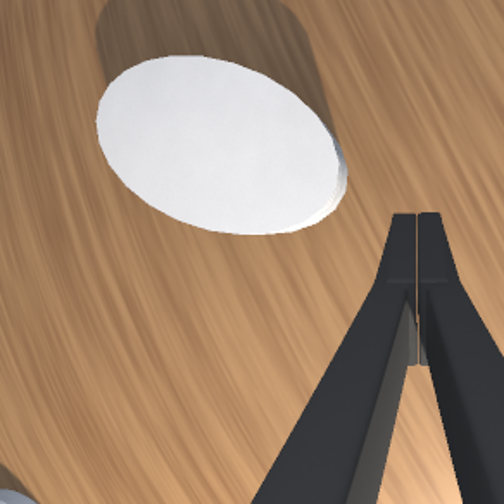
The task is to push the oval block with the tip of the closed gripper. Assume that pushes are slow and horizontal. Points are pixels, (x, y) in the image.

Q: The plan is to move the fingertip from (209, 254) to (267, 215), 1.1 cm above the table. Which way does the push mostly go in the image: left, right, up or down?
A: right

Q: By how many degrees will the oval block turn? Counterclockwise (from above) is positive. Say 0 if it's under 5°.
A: 20
